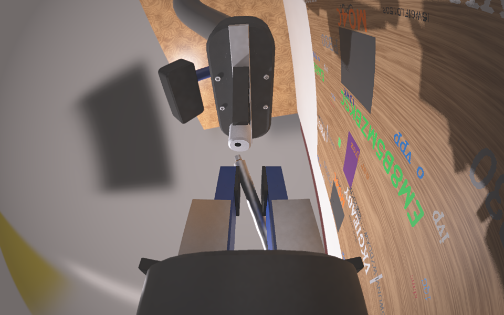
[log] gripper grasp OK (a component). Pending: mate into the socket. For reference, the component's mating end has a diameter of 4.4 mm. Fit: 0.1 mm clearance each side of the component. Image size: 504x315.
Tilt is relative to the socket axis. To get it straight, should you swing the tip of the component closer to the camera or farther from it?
farther
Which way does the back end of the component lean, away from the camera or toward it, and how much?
Away from the camera, 18 degrees.
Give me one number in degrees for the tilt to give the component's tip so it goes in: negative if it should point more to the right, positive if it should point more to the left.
-21°
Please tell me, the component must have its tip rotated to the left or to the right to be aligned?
To the right.
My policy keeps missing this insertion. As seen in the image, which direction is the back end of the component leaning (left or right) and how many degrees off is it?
Right, 21 degrees
